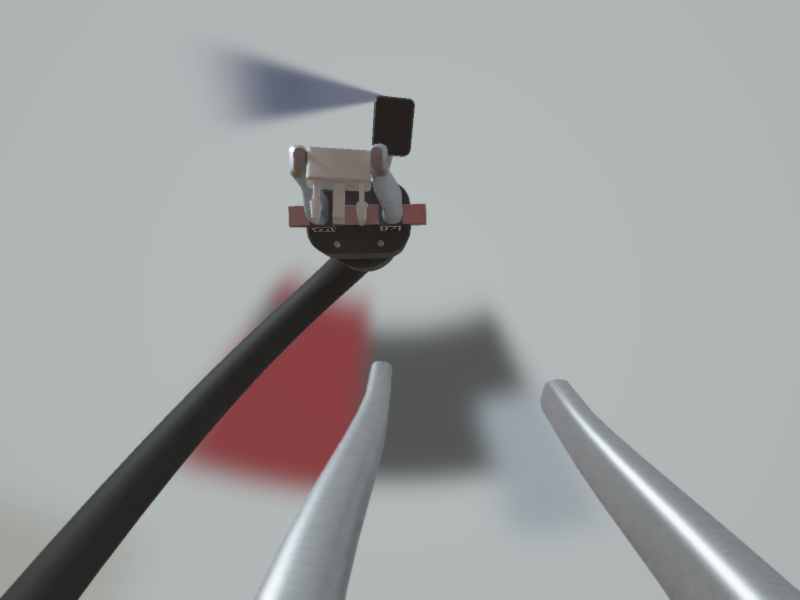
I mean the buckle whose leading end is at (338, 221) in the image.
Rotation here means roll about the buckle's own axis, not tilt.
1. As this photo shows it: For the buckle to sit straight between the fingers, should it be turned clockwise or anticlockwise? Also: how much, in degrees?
6.4° anticlockwise
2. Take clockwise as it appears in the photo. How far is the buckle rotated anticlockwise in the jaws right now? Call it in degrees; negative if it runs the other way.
-6.4
